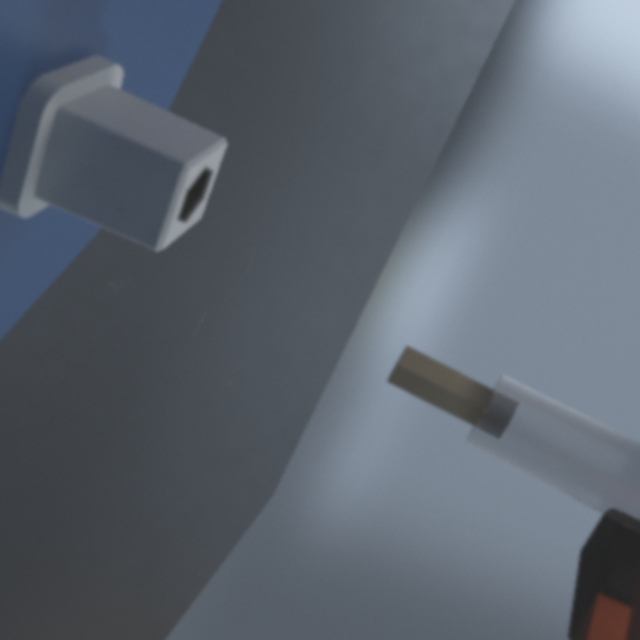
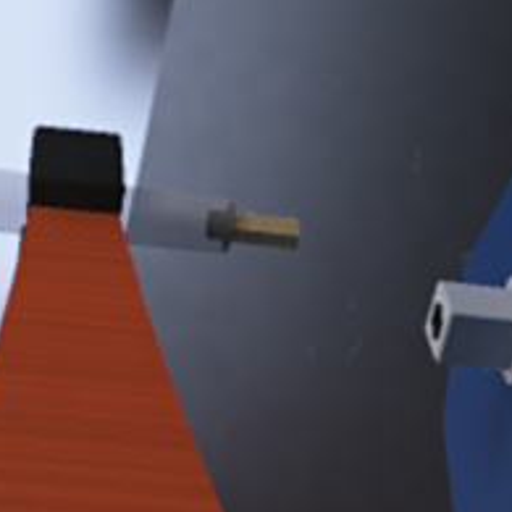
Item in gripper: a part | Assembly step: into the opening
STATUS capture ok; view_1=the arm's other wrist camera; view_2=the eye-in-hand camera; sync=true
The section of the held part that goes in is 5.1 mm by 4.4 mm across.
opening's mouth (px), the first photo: (195, 195)
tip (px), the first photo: (396, 363)
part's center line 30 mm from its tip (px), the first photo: (637, 486)
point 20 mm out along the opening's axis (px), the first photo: (392, 283)
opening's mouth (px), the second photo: (437, 321)
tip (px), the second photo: (296, 234)
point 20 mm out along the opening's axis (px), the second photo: (309, 307)
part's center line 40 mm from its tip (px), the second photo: (38, 204)
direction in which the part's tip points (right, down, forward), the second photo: [0.99, 0.12, 0.08]
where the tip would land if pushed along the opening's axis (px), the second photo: (448, 251)
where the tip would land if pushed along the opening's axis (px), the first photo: (181, 269)
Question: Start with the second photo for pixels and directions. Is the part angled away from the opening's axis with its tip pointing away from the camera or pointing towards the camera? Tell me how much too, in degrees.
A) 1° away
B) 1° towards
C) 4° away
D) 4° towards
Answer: C
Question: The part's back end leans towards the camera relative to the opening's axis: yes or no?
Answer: yes
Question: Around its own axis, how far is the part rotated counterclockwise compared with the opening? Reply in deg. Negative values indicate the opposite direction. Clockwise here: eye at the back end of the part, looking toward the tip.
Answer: -3
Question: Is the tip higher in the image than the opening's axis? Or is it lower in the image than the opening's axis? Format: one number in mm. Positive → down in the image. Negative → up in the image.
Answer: -11
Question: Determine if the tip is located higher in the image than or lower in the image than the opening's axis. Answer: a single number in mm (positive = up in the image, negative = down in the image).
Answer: 11
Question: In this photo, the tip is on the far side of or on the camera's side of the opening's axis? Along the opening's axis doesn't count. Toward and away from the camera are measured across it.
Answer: camera's side
